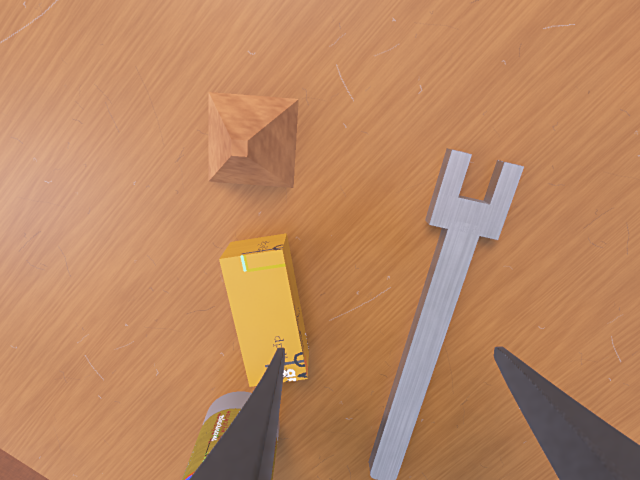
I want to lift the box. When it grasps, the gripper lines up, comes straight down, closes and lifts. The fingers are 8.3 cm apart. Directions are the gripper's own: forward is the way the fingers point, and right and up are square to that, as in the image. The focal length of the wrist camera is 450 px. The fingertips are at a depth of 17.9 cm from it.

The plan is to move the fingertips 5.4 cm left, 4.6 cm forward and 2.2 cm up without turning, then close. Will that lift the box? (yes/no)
yes
